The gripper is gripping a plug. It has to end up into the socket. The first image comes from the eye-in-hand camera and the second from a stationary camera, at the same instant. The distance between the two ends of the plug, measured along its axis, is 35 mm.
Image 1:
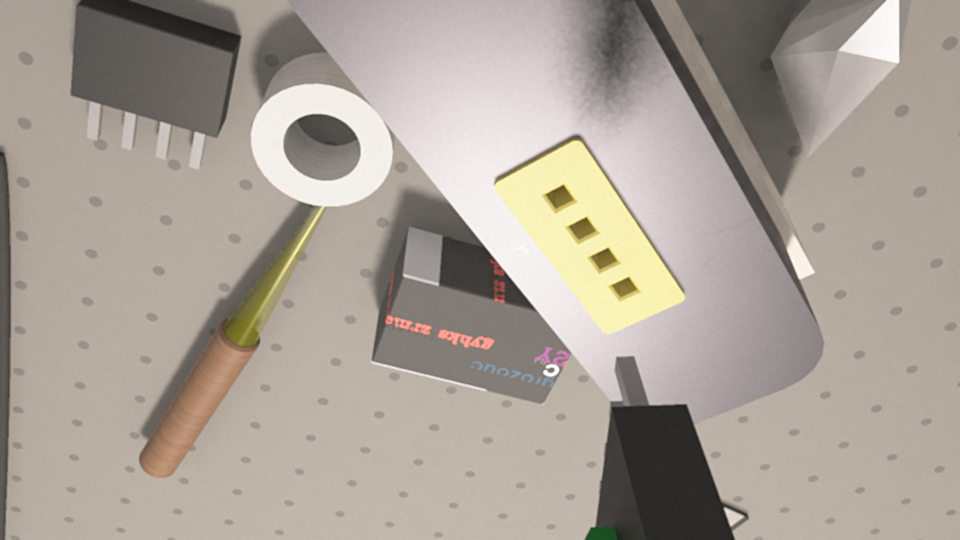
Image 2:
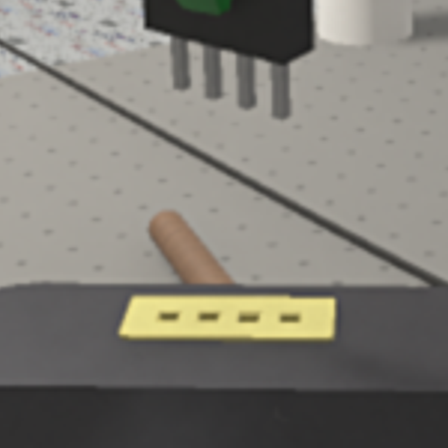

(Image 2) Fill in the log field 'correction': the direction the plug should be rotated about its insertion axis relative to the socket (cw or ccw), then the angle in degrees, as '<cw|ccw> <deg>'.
ccw 34

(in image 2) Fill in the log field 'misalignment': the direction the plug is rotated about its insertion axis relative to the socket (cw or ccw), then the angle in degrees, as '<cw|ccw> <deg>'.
cw 34

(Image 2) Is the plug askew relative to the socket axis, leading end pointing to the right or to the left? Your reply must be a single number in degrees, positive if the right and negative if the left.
1

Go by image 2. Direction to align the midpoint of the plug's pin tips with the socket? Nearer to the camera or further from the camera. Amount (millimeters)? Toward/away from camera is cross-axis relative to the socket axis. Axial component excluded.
0 mm

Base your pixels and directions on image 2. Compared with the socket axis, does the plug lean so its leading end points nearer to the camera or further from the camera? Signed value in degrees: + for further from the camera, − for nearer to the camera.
5

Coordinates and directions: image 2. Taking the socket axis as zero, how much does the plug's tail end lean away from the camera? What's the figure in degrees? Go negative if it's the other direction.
-5
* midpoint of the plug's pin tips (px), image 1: (615, 428)
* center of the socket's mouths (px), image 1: (593, 245)
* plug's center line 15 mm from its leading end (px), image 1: (637, 514)
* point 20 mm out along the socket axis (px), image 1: (604, 320)
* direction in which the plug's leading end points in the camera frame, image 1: [-0.06, -0.59, 0.81]
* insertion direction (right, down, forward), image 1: [0.02, -0.63, 0.78]
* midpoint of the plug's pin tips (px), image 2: (230, 102)
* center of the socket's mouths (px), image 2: (229, 316)
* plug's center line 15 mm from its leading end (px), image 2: (226, 26)
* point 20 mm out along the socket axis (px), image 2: (225, 222)
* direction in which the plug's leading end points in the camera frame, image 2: [0.03, 0.89, 0.45]
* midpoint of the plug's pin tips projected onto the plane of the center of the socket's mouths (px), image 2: (238, 316)
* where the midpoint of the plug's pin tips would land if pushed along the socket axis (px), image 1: (589, 237)
